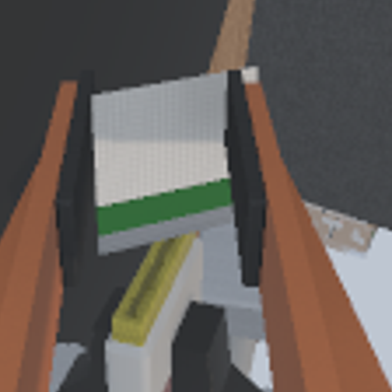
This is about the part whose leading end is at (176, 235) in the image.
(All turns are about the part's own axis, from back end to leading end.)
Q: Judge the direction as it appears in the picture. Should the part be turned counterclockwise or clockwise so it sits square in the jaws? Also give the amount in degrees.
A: 22° clockwise
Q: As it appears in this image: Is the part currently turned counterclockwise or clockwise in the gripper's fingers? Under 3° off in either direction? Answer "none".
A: Counterclockwise
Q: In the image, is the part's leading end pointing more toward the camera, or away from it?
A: Away
